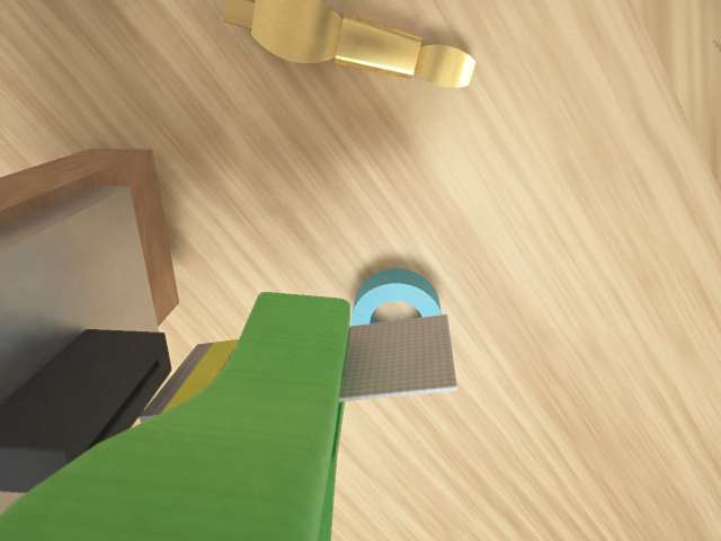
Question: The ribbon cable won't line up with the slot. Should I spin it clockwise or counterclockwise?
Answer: Spin it 3° counterclockwise.
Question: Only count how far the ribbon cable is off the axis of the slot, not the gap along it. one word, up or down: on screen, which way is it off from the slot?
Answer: up
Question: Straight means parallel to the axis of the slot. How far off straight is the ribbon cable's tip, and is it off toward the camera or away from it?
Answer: 8°, away from the camera
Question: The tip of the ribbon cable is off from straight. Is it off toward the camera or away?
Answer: away
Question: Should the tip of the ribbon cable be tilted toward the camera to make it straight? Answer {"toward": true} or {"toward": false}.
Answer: {"toward": true}
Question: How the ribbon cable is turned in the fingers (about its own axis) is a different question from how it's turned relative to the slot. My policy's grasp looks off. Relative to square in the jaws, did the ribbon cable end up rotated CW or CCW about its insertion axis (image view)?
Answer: CW
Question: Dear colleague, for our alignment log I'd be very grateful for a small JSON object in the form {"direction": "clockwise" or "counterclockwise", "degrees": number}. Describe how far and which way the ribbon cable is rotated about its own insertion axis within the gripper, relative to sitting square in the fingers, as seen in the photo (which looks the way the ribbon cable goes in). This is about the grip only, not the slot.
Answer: {"direction": "clockwise", "degrees": 12}
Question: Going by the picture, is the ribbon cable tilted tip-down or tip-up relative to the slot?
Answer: tip-down
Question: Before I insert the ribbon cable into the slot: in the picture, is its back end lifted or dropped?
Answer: Lifted
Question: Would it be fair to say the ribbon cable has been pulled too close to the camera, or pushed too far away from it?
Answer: pushed
